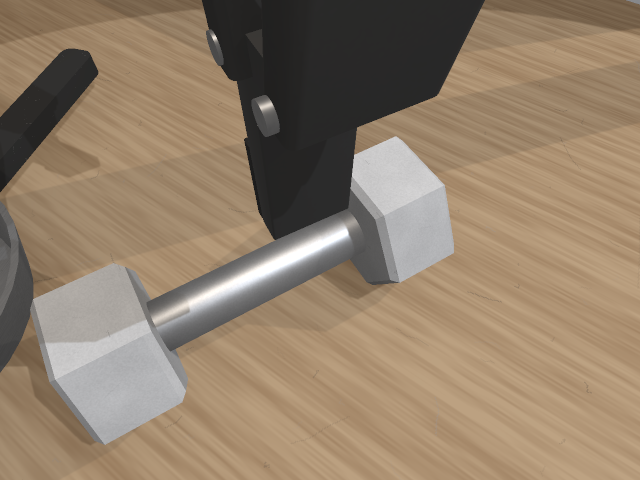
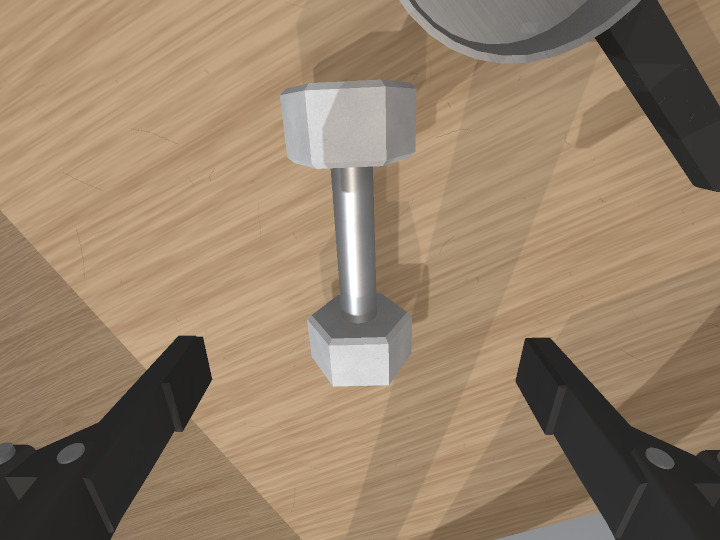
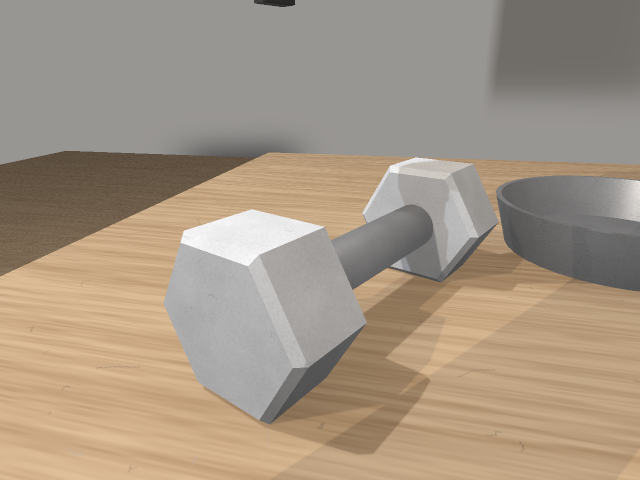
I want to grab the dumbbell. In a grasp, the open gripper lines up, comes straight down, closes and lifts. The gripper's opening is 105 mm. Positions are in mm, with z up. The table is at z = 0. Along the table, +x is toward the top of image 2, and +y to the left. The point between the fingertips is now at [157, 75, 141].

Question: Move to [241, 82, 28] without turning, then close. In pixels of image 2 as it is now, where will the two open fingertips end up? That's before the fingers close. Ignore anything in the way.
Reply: [252, 94] and [449, 94]

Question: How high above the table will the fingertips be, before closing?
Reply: 28 mm

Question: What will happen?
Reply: It swings in the fingers, since they grip too far from its center of mass.

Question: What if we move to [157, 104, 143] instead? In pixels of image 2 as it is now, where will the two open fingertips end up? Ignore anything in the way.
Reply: [119, 360] and [433, 362]

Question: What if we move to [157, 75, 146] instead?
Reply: [202, 368] and [526, 370]

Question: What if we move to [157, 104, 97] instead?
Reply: [181, 296] and [414, 297]

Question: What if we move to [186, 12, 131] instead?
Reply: [395, 268] and [716, 269]

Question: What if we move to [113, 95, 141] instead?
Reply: [176, 448] and [446, 450]

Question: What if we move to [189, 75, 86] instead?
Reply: [245, 220] and [483, 220]

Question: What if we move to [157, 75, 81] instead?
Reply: [257, 281] and [470, 281]
